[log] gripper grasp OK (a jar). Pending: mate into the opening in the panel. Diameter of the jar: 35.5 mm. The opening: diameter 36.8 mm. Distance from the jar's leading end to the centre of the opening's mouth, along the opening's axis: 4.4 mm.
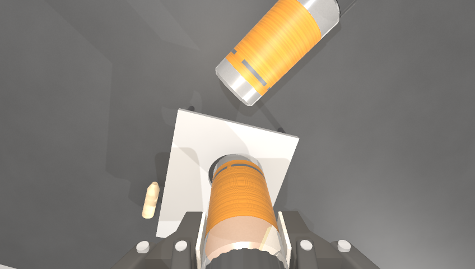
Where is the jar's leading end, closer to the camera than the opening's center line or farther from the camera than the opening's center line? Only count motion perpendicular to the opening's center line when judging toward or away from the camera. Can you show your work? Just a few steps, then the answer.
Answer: Leading end at [238, 173], opening at [232, 176]
Gap along the axis ≈ 4.4 mm
Pushed straight in, it lands at [237, 170]
Its miss has a component of 5.4 px closer to the camera
Scale that way ≈ 1.18 px/mm
Offset = 5.4 / 1.18 = 4.6 mm
=> Closer
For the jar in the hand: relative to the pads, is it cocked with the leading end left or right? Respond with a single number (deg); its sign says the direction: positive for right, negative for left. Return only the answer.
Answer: -1
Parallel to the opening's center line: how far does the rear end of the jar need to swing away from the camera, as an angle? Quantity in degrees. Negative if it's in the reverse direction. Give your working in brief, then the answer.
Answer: If it were straight, the jar would be seen about 31° from end-on
It's seen about 32° from end-on
Its rear end leans 32 - 31 = 1° farther from the camera, so its leading end points closer to the camera
=> -1
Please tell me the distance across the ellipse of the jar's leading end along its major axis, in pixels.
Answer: 44
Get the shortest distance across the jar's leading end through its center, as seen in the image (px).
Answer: 37
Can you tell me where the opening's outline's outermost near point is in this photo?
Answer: [231, 154]
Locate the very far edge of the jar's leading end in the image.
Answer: [239, 191]
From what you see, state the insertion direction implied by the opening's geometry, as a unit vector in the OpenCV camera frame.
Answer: [-0.04, -0.35, 0.94]
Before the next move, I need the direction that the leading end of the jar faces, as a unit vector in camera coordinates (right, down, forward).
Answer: [-0.03, -0.38, 0.93]
